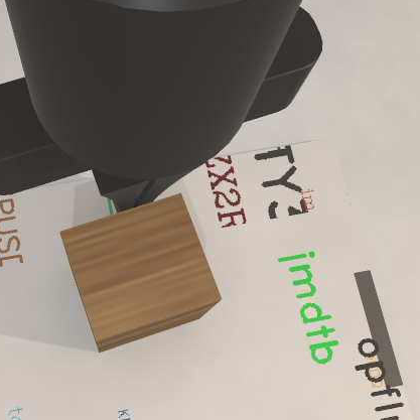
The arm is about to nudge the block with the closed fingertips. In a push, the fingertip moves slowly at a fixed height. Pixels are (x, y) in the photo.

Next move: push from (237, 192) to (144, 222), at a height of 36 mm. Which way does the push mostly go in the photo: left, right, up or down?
left

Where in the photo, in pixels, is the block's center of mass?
(136, 279)

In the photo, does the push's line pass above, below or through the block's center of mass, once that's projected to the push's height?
Above it

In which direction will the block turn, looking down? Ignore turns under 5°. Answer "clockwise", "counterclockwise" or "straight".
counterclockwise
